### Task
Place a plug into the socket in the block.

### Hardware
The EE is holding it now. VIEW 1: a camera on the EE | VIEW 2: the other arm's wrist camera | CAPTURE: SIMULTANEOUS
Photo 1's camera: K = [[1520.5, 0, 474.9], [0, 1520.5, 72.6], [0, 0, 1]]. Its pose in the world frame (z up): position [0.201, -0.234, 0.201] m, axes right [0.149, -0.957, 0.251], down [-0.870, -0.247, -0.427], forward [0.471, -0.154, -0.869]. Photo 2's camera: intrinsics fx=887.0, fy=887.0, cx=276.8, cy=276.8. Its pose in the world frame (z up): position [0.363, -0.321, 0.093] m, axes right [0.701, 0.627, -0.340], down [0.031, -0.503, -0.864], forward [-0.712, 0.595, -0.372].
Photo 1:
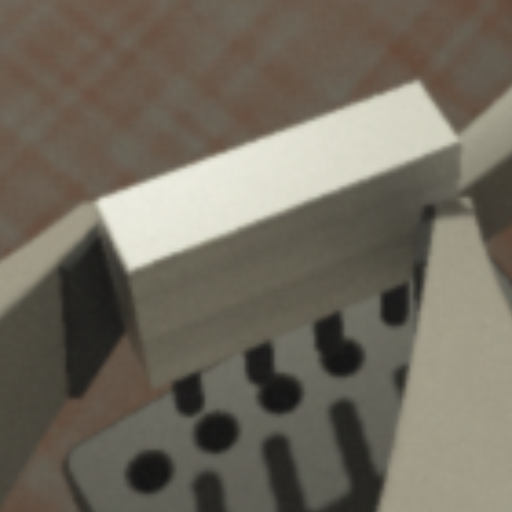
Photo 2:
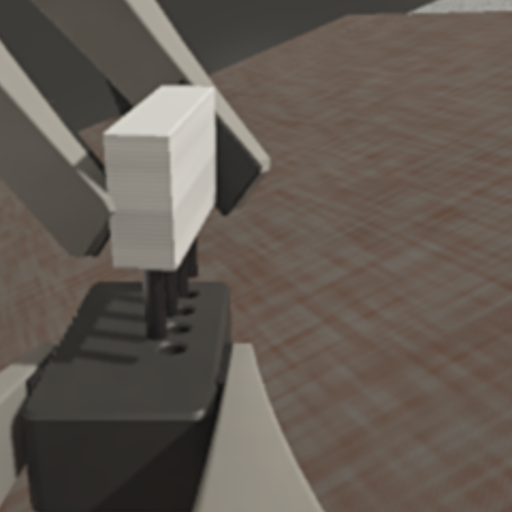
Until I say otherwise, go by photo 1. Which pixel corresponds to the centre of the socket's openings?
(248,413)

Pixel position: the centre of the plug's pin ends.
(295,358)

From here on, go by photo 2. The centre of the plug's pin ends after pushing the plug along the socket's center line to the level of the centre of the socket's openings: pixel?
(175,333)

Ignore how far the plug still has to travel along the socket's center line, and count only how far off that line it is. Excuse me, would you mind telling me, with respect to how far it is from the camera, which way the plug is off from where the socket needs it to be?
Too near the camera

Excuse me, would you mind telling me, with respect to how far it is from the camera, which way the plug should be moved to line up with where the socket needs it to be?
Farther from the camera

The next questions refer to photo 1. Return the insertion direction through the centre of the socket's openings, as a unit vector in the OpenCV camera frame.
[-0.01, 0.65, 0.76]

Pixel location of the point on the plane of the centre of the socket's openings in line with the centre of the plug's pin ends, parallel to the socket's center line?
(298,383)

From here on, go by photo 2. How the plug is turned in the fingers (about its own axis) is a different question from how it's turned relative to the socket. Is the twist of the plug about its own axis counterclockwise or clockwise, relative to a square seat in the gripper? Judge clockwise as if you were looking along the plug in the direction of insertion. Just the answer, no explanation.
Counterclockwise

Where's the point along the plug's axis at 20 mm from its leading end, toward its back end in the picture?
(168,185)

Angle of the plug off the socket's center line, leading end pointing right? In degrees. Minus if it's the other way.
0.3

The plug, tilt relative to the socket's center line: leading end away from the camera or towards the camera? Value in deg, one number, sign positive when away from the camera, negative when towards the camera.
2.7

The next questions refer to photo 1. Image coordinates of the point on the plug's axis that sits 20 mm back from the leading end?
(287,248)

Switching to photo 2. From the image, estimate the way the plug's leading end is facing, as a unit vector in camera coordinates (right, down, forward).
[0.00, 0.92, 0.39]

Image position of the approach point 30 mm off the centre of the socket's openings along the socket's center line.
(172,146)

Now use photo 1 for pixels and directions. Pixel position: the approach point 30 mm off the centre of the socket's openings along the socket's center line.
(216,258)

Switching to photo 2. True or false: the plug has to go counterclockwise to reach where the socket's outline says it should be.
True.

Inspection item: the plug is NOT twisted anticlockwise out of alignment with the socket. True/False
True

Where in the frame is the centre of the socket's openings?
(179,318)

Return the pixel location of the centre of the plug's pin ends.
(174,303)
